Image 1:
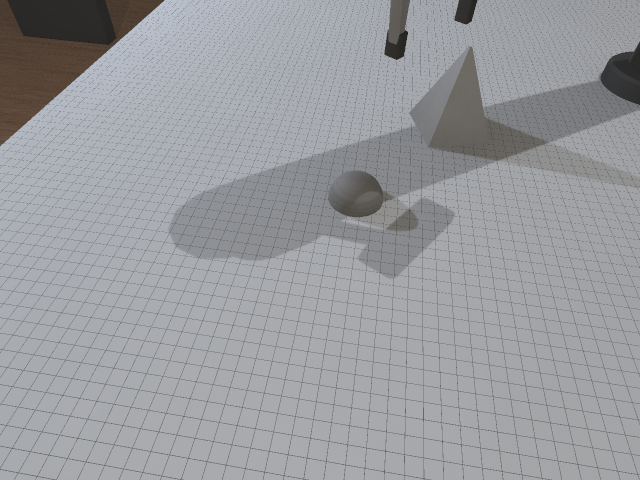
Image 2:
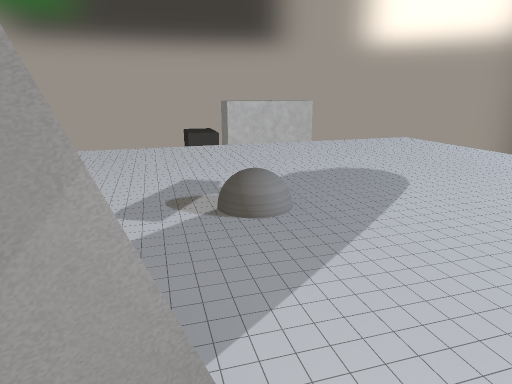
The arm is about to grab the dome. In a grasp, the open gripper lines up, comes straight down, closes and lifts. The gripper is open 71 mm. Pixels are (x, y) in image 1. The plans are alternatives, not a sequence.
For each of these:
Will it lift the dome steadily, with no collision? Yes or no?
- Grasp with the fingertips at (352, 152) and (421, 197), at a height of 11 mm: No
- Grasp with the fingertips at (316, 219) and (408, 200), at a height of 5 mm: No
